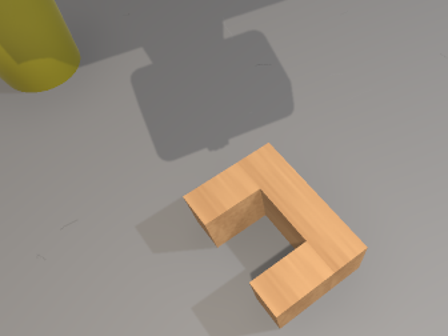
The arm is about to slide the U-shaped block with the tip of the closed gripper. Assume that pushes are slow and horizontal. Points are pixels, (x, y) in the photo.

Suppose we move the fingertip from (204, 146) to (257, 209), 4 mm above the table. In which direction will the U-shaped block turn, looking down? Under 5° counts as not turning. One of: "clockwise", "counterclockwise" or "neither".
neither
